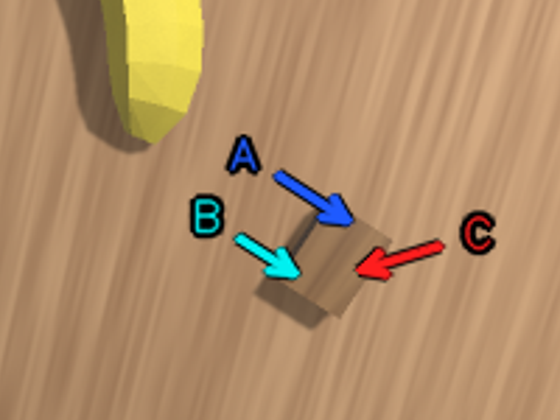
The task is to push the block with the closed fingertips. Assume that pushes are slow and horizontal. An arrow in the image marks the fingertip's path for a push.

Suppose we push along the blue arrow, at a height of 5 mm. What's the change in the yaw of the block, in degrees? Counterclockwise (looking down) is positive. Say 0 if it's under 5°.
-29
